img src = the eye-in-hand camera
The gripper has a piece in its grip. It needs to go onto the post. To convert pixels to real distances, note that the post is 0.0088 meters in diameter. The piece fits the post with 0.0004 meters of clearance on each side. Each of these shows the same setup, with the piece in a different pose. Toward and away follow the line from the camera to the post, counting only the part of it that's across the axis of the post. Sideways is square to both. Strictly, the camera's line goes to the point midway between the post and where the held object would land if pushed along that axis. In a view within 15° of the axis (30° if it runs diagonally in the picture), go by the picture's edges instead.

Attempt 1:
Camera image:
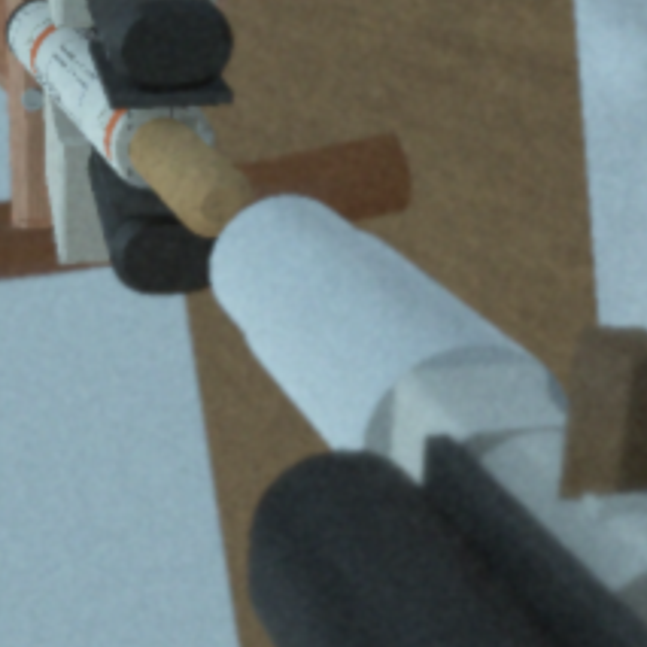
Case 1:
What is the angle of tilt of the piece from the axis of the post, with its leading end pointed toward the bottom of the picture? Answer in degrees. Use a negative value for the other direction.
0.0
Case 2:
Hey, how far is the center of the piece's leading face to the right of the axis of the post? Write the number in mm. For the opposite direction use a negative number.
0.0
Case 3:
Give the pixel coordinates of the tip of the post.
(221, 206)
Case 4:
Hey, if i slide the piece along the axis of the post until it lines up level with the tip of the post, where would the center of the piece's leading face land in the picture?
(221, 206)

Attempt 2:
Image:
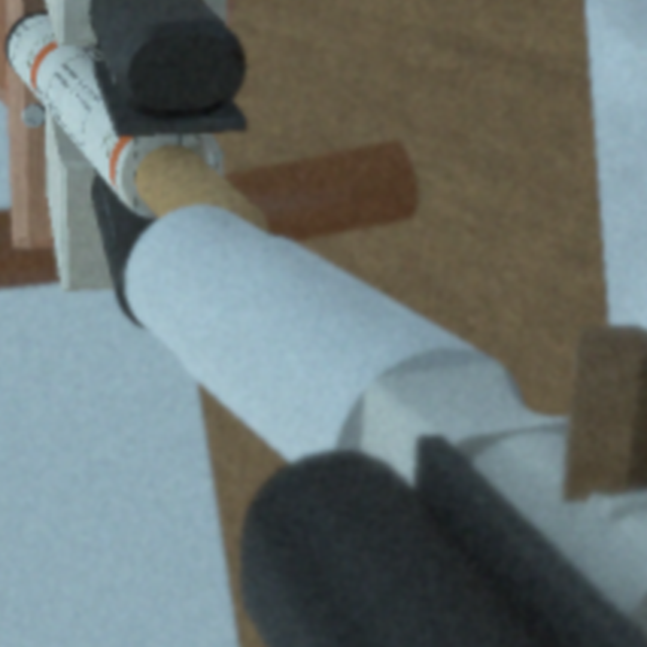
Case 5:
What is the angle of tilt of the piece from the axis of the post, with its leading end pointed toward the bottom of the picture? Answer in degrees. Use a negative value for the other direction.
0.8
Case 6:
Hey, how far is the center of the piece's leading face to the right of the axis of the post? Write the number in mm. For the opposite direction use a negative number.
-7.6
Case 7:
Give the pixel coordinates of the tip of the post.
(235, 243)
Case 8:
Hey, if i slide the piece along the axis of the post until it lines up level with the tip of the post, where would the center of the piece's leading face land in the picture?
(166, 242)

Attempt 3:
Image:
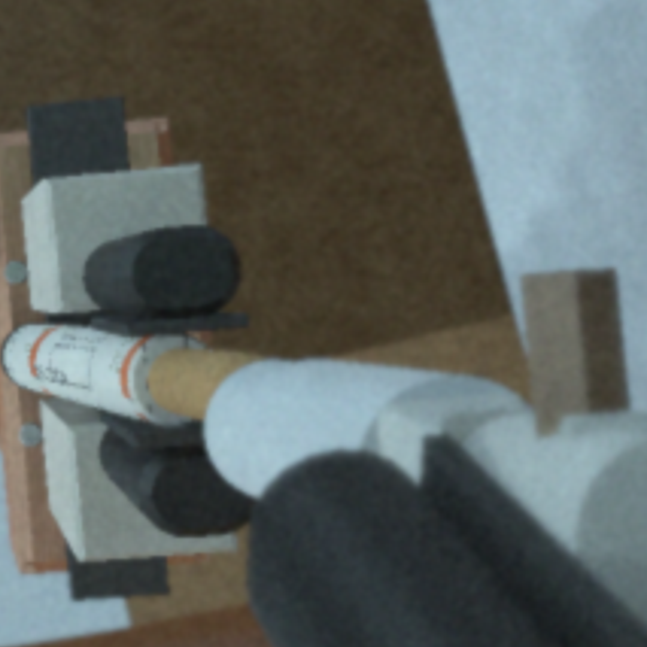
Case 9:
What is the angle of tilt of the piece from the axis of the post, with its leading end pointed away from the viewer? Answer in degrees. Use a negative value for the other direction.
2.0
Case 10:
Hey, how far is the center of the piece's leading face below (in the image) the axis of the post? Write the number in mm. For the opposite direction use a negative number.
3.5
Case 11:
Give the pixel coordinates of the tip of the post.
(255, 393)
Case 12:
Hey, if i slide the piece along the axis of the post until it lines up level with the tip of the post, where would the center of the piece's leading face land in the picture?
(237, 421)

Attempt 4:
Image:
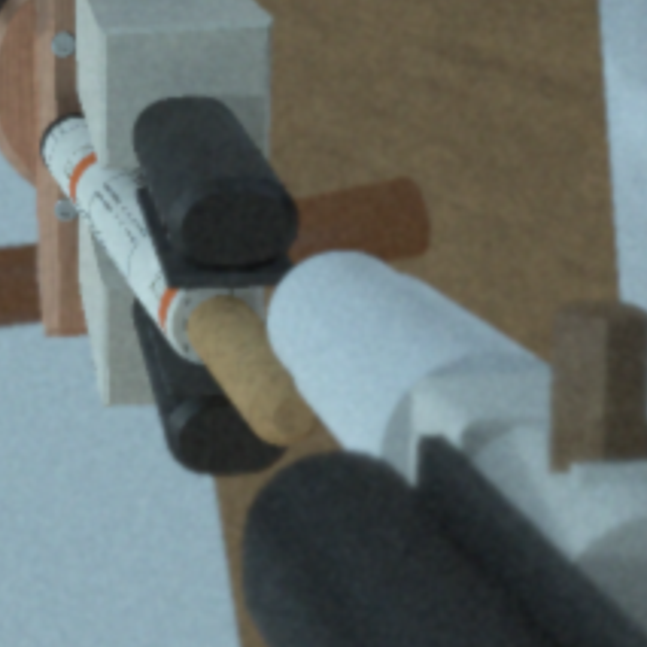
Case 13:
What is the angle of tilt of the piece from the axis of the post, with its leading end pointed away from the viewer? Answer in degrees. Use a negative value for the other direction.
9.6
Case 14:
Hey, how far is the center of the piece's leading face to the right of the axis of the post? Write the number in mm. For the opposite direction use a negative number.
10.4
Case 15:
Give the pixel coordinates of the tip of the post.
(294, 416)
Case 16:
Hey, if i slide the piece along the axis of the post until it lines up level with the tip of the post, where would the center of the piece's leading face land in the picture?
(323, 305)

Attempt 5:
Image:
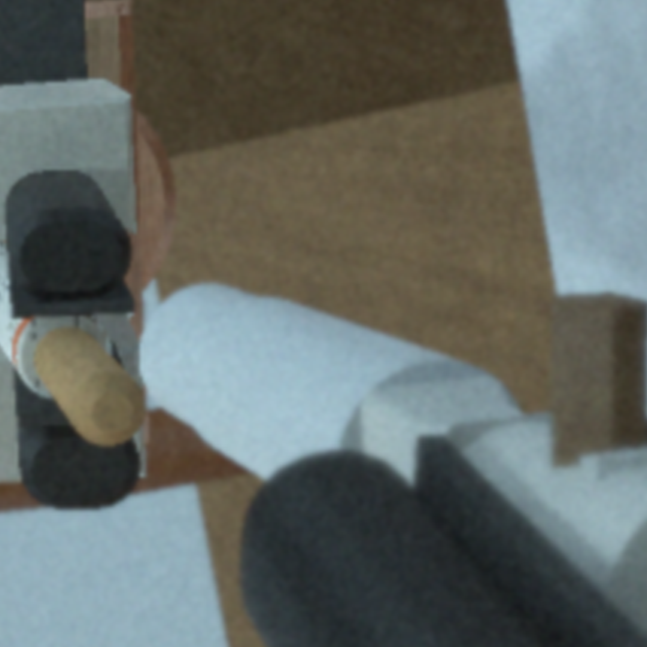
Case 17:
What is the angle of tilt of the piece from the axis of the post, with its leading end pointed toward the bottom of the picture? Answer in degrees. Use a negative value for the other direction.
1.3
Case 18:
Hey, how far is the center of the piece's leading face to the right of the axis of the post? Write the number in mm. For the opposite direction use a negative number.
6.9
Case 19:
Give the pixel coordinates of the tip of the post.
(112, 413)
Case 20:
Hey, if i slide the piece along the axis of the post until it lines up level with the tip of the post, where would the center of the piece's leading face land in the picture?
(175, 329)

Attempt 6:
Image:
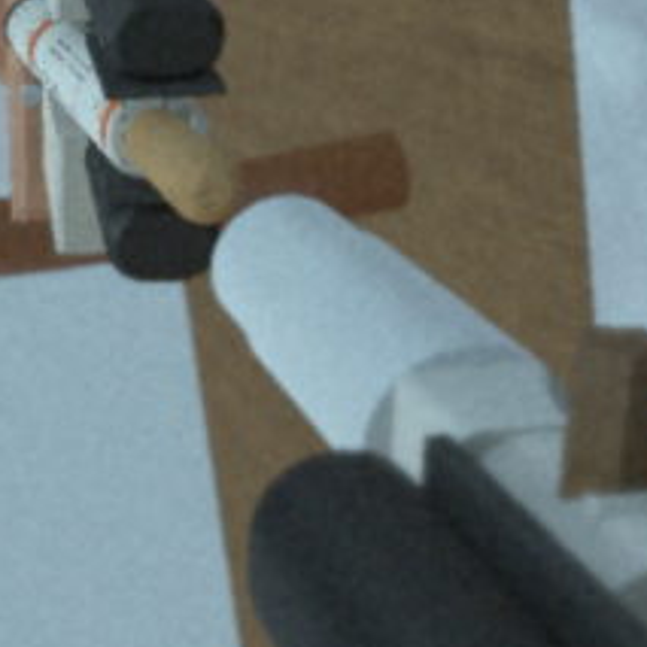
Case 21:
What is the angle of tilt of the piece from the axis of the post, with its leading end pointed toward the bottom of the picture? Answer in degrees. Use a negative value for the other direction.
0.0
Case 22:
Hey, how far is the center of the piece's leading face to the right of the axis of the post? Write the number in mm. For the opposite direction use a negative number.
-0.2
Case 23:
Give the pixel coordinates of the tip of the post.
(212, 193)
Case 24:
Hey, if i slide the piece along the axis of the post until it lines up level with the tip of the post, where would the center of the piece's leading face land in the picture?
(211, 195)

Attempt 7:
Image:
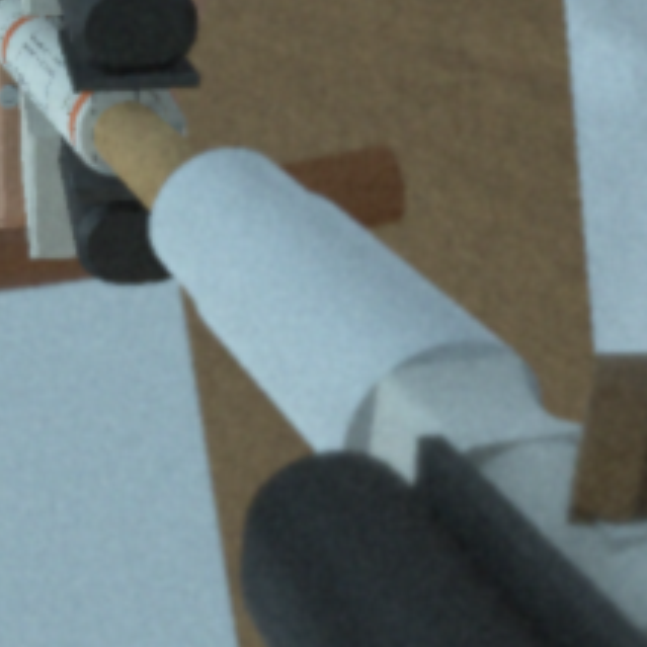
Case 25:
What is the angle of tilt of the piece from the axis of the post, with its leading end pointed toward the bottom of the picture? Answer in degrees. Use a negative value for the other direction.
-7.1
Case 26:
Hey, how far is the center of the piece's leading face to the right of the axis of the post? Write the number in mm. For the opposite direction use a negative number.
-1.3
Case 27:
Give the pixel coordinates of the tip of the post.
(183, 187)
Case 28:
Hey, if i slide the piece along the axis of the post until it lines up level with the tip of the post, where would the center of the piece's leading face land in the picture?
(172, 172)

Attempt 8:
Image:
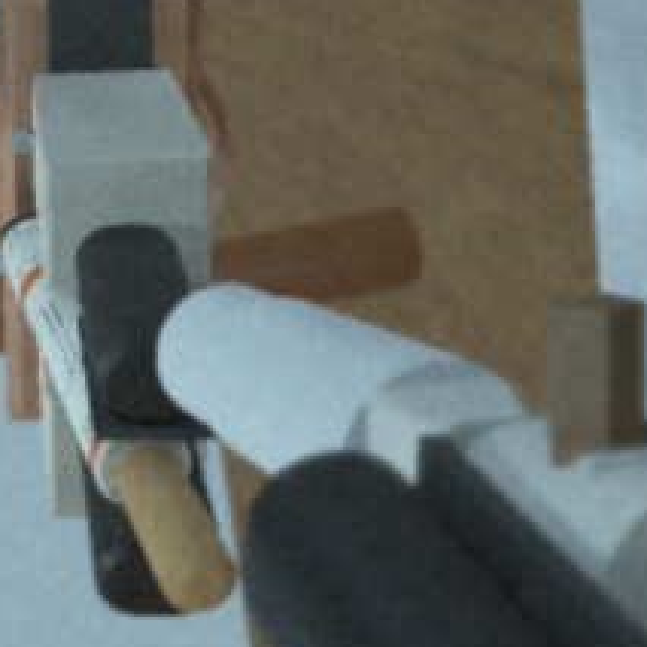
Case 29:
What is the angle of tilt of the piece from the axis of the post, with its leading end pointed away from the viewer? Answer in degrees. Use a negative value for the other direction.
6.8
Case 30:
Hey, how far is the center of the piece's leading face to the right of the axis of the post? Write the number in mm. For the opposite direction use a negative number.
14.8
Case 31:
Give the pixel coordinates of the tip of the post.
(204, 588)
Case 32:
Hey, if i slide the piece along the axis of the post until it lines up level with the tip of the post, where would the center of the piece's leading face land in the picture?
(219, 345)
